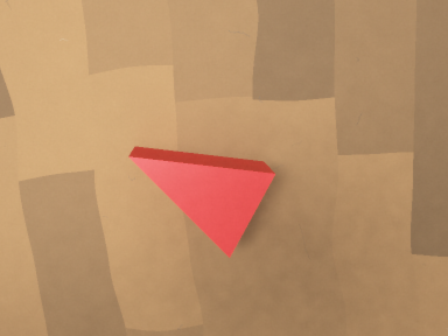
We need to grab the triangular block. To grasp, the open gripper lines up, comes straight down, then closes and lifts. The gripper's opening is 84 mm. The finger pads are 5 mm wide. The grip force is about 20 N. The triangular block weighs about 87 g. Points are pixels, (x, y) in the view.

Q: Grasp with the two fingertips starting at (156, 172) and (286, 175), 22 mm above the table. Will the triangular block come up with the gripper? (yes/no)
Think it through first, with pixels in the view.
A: Way in: a finger hits the triangular block at (147, 176).
Answer: no
